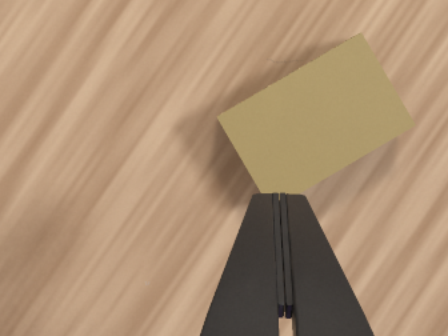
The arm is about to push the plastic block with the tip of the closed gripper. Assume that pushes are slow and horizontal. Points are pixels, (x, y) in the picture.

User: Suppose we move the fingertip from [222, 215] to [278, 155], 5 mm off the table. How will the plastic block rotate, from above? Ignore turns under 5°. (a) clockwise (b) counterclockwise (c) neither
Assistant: c
